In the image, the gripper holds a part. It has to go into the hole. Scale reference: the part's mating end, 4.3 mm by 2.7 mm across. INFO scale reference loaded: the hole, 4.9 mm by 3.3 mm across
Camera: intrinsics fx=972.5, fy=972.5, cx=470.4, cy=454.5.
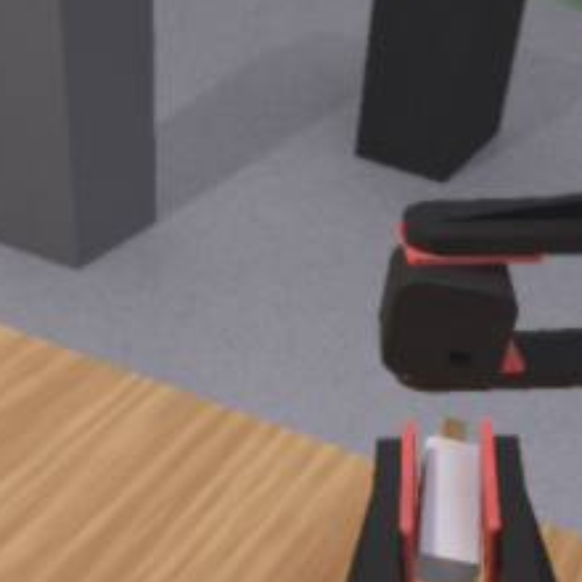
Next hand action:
Swing the part's back end 6.1° to the right and 3.5° further from the camera, pivoting on its tip. Move the part 3.0 mm to the right and 1.7 mm further from the camera. Then guide it straight in.
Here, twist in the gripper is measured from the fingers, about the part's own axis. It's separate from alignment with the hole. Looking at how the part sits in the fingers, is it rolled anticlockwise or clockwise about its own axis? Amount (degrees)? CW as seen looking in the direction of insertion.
Unclear from this view: somewhere between 19.0° clockwise and 17.0° anticlockwise. A closer look or another angle would help.
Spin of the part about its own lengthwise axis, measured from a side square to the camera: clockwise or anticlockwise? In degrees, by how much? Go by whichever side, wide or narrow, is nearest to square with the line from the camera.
Can't tell exactly from this view: somewhere between 20.0° clockwise and 16.0° anticlockwise. I'd look again from closer, or from another side.
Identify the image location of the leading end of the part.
(453, 424)
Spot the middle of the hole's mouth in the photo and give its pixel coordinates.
(459, 358)
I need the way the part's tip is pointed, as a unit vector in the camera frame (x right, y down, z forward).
[0.02, -0.60, 0.80]
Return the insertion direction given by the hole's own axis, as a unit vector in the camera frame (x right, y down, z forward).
[-0.10, -0.63, 0.77]
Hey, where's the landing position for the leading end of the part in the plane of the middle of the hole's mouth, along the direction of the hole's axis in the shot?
(444, 354)
